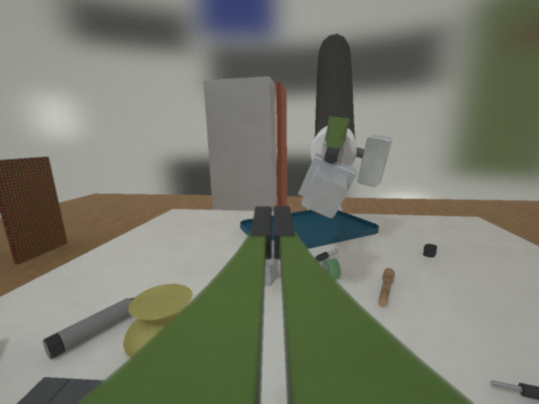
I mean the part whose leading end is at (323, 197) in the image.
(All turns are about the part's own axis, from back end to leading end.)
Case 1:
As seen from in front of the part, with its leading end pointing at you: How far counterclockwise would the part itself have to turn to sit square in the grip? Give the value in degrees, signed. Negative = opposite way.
+14
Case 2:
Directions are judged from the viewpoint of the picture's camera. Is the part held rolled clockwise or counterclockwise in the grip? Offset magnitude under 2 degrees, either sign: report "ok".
clockwise
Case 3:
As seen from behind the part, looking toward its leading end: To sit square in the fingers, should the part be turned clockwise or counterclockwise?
clockwise
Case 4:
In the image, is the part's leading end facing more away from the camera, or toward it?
toward
